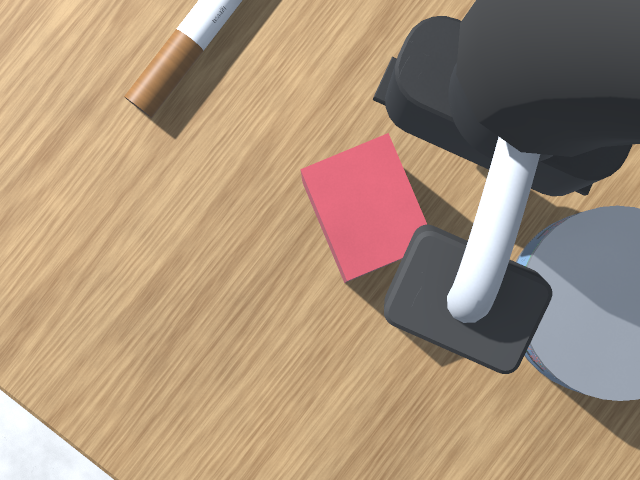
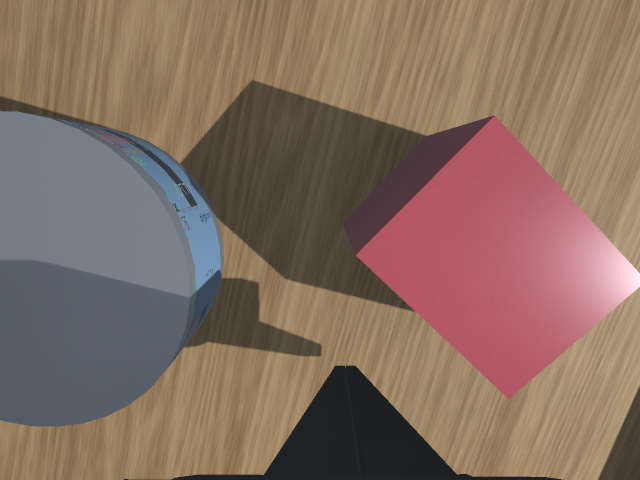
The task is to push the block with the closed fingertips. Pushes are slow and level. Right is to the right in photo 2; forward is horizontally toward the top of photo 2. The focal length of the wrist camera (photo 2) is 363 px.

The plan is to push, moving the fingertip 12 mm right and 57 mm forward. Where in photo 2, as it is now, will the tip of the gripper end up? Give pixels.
(386, 208)

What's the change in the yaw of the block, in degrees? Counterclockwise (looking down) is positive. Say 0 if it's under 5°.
-26
